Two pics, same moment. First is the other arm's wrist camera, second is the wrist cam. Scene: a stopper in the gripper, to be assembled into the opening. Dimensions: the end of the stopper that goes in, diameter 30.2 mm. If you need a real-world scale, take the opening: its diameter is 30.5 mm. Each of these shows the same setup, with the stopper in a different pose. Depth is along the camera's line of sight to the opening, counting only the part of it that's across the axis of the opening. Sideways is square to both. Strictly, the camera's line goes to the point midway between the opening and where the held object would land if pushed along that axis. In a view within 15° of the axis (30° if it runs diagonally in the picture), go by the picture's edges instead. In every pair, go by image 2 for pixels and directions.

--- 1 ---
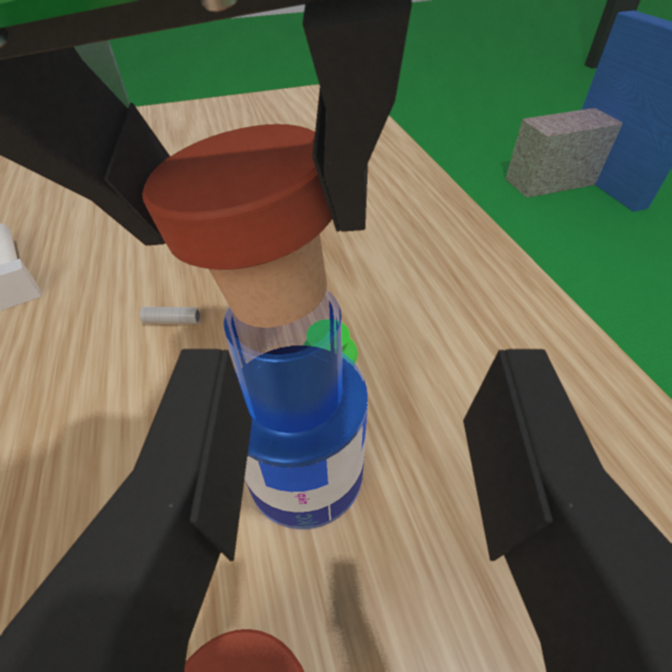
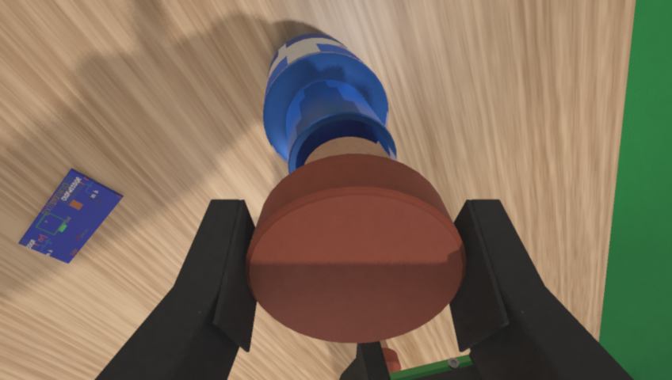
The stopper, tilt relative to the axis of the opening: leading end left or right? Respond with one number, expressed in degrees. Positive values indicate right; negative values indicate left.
8.1

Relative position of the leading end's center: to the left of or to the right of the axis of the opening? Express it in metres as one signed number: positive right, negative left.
0.000

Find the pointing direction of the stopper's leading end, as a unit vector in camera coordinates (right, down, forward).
[0.00, -0.54, 0.84]

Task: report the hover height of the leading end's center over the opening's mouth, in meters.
0.009

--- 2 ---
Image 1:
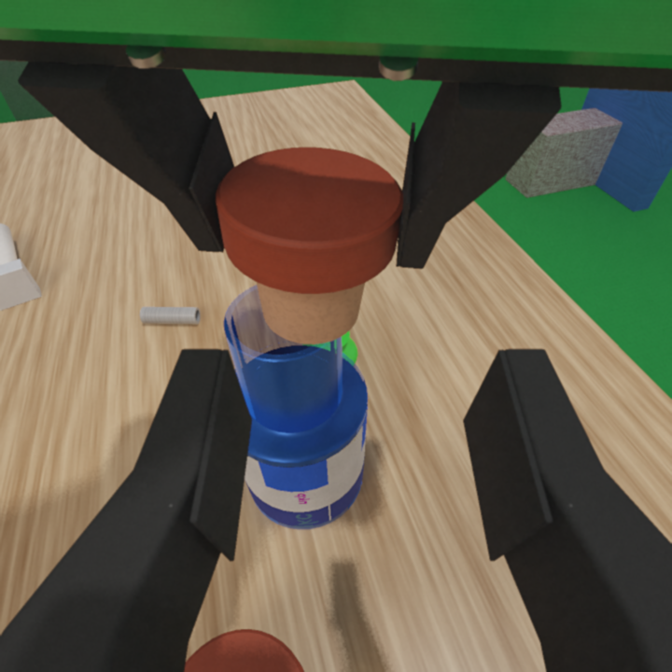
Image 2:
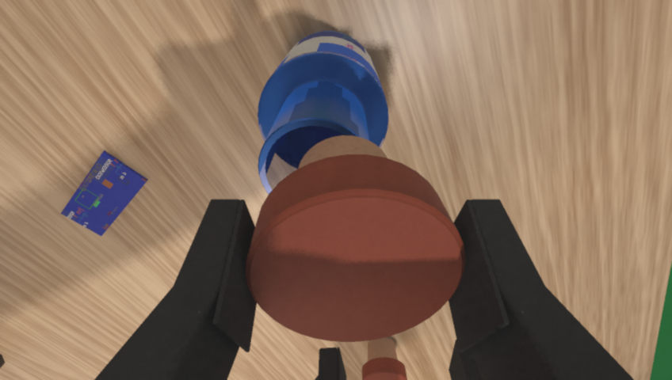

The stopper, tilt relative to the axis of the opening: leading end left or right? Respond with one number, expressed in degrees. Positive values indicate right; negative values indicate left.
-3.4

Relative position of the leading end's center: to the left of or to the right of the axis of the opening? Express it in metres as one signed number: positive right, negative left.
0.009

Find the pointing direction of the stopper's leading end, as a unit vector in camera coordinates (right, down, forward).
[-0.04, -0.56, 0.83]

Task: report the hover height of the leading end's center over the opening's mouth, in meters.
0.004

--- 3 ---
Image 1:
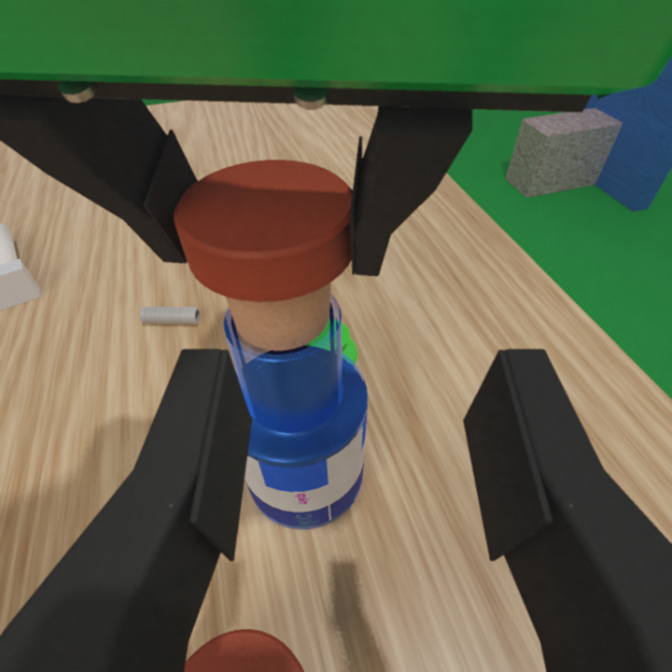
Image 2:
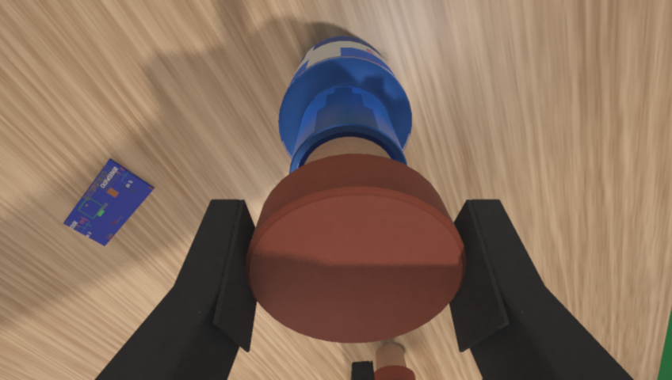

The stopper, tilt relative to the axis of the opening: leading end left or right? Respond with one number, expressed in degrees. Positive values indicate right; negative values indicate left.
0.0

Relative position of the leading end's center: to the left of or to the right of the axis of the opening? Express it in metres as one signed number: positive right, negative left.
0.000

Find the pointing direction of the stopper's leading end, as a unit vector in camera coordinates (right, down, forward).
[0.00, -0.54, 0.84]

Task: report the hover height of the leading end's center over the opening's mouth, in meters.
0.000

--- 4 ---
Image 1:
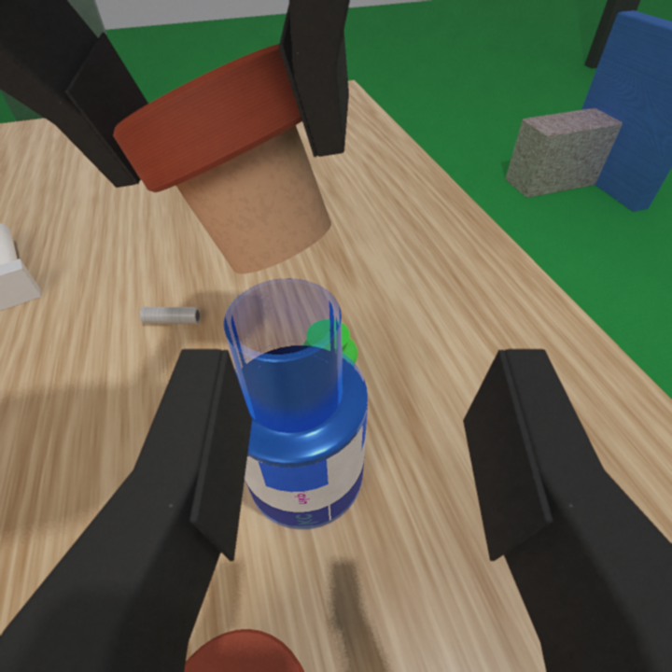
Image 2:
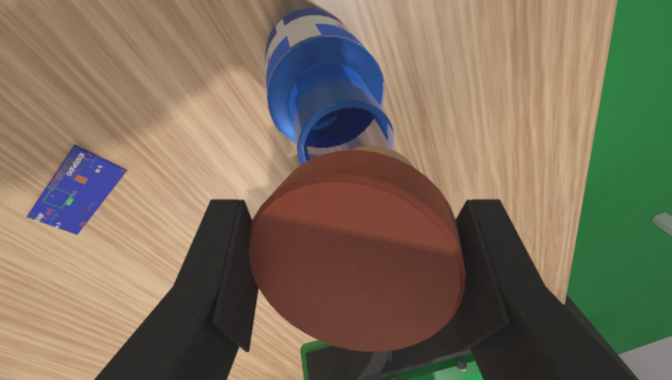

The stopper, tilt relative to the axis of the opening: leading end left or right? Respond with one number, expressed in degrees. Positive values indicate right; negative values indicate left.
17.6

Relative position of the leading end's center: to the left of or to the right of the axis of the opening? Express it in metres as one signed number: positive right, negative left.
0.002

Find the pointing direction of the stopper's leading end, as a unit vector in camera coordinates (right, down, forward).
[0.23, -0.44, 0.87]

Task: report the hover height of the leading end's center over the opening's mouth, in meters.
0.025
